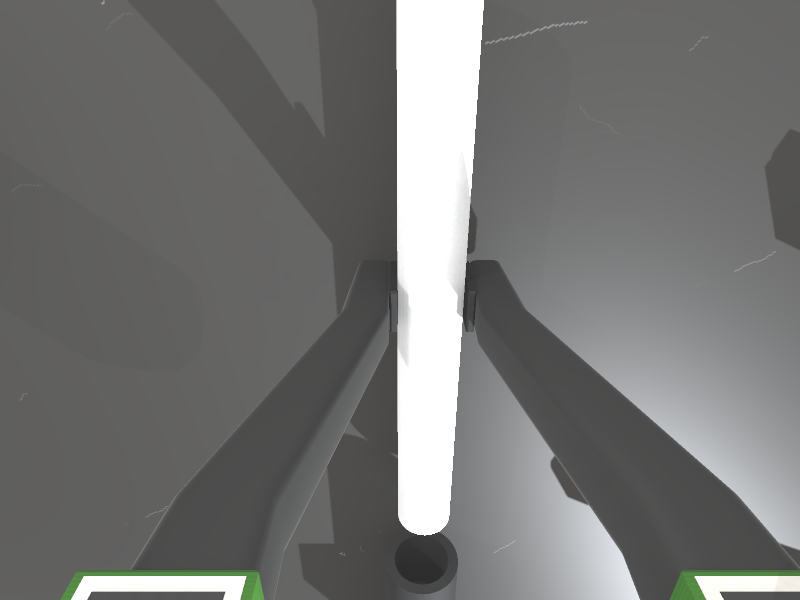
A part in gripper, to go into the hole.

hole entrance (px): [421, 558]
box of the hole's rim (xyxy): [394, 535, 448, 584]
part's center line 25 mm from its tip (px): [425, 446]
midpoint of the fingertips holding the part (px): [428, 279]
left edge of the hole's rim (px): [394, 557]
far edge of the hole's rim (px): [422, 535]
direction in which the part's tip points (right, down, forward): [0.00, 0.87, 0.49]
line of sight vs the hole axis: 35°
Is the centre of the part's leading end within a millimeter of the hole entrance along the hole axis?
no
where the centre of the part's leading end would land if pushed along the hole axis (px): [422, 557]
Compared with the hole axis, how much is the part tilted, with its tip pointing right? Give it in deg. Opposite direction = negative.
0
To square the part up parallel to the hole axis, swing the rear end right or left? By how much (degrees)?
0°
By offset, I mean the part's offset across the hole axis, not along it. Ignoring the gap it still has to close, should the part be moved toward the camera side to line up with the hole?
Yes
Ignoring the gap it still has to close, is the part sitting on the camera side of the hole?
No
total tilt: 0°
